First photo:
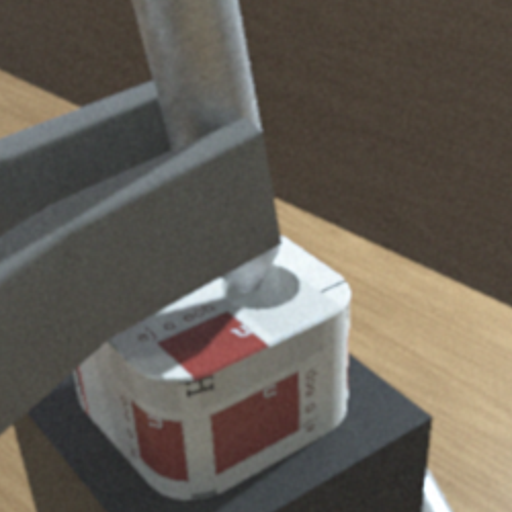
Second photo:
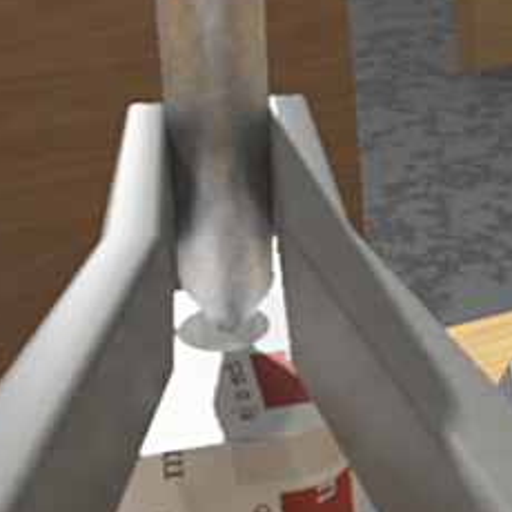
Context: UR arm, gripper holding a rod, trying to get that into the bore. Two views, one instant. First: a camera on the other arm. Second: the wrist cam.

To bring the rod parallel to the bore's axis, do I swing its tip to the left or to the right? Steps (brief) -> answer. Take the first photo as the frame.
Tip at (248, 284)
30 mm back along its center line: (213, 127)
If it were straight, that would be at (239, 112)
The difference has a component of 26.7 px to the left
At about 7.07 px/mm, that's 26.7 / 7.07 = 3.8 mm
Its tail end leans asin(3.8 / 30) = 7° that way, so its tip points to the right
=> left

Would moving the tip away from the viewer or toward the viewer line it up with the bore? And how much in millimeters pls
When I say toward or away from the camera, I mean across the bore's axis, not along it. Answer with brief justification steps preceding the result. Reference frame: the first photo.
The first photo: tip at (248, 284), bore at (260, 285)
The second photo: tip at (230, 323), bore at (223, 327)
Let g be the gap along the axis, d the offset away from the first photo's camera, and s the offset to the right in the first photo
s ≈ -1.9 mm
In the first photo it looks 0.3 mm out along the axis: 0.82 g + 0.57 d = 0.3
In the second photo it looks 1.1 mm across the axis (right is positive): -0.87 d + 0.5 s = 1.1
Solving: g = 2.0 mm, d = -2.4 mm
=> 2.4 mm away

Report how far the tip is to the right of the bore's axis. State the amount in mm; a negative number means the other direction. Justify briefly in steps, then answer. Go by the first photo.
Tip at (248, 284), bore at (260, 285)
Gap along the axis ≈ 2.0 mm
Pushed straight in, it lands at (249, 294)
Its miss has a component of 11.3 px to the left
Scale that way ≈ 6.07 px/mm
Offset = 11.3 / 6.07 = 1.9 mm
=> -1.9

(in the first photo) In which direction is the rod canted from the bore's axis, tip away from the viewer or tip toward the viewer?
away

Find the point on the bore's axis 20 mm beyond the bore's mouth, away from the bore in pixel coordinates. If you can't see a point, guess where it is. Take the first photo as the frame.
(255, 178)

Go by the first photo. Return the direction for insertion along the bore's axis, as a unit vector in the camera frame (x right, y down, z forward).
[0.00, 0.79, 0.61]

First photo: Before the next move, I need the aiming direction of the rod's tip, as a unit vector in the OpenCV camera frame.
[0.12, 0.70, 0.70]

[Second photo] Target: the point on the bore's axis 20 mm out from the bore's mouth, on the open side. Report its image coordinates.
(208, 196)

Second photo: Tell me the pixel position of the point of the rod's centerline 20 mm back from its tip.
(222, 202)

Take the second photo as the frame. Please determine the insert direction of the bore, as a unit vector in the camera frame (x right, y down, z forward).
[0.11, 0.95, 0.29]

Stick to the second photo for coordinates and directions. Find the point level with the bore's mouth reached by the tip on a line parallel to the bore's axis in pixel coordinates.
(232, 336)
